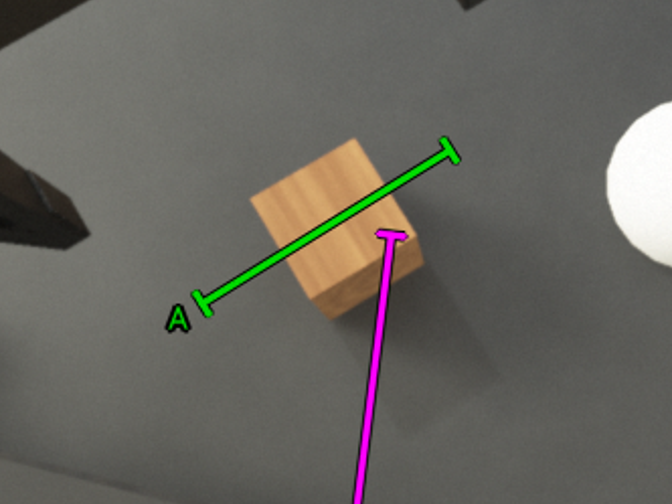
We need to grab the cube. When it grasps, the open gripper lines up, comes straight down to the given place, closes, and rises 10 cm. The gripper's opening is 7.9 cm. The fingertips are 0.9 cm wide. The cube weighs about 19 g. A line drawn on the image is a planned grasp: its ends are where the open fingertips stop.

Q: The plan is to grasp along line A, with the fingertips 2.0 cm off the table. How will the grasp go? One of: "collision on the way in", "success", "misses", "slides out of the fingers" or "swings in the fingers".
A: success
